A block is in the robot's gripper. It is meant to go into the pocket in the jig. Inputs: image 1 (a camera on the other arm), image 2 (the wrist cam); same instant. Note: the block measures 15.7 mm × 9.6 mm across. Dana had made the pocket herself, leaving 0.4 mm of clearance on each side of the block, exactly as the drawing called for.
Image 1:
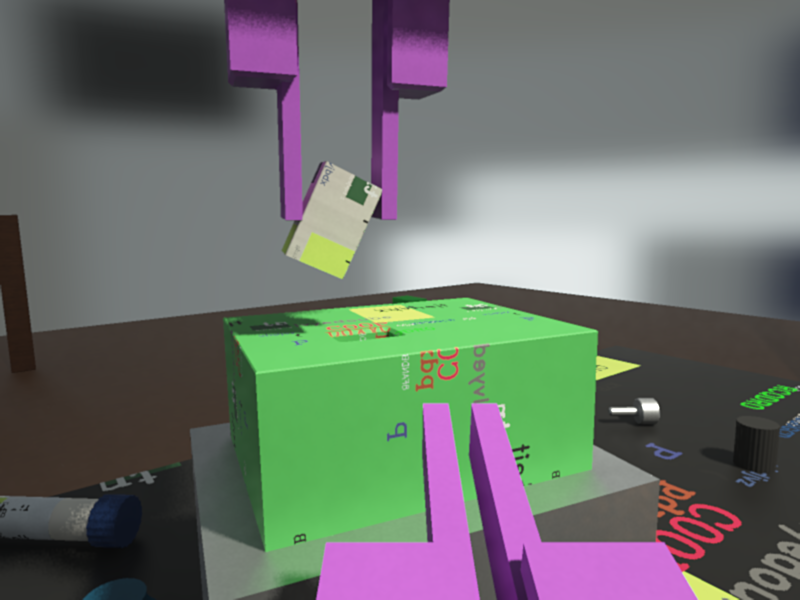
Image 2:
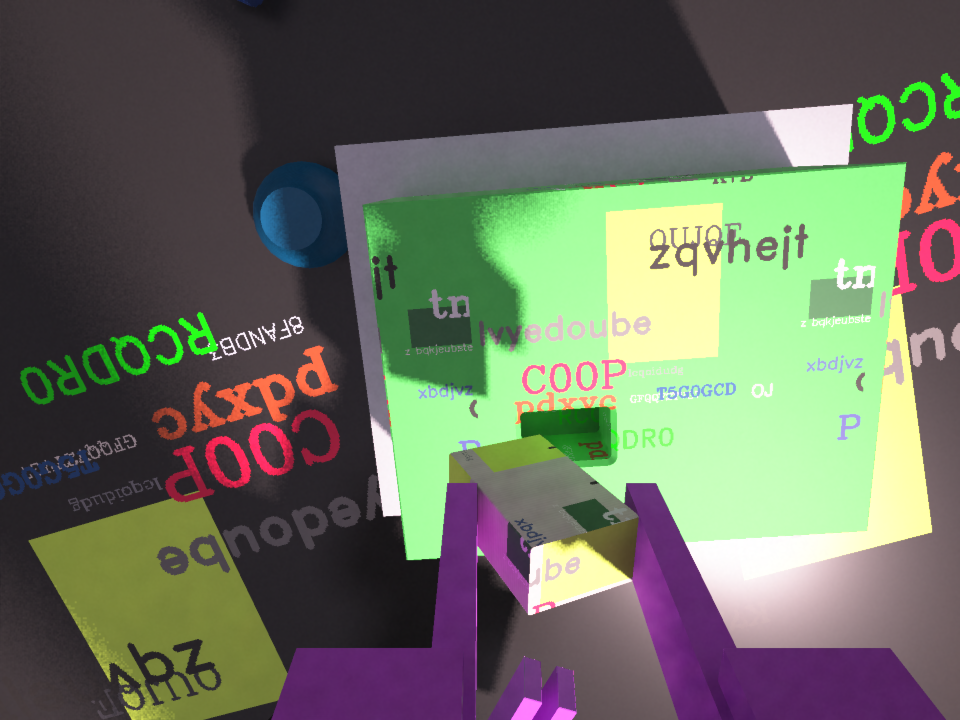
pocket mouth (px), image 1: [366, 334]
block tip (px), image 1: [311, 264]
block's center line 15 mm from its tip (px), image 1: [335, 210]
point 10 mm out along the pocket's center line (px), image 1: [365, 296]
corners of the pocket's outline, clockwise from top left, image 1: [330, 333], [387, 327], [403, 334], [342, 341]
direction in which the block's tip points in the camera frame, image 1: [-0.41, 0.91, 0.06]
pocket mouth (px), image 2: [566, 437]
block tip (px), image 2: [496, 471]
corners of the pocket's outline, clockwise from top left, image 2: [520, 414], [611, 407], [612, 460], [523, 466]
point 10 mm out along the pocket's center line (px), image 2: [574, 461]
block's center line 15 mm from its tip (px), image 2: [545, 523]
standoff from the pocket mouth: 19 mm
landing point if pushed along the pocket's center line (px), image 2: [494, 425]
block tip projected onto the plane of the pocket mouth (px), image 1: [314, 336]
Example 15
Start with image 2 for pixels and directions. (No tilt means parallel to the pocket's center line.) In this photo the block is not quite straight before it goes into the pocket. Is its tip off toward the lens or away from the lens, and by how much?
Toward the lens, 9°
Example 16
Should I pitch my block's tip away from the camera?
Yes.
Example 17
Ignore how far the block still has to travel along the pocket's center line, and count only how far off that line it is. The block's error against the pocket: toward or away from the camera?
Toward
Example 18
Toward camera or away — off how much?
5 mm toward the camera.
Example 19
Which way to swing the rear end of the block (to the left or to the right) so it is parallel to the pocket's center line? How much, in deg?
left, 24 deg
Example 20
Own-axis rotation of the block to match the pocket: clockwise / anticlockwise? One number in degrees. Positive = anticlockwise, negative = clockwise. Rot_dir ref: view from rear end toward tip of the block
+4
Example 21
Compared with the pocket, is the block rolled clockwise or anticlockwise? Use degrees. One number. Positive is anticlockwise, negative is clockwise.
-4
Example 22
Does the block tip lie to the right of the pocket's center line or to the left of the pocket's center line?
left
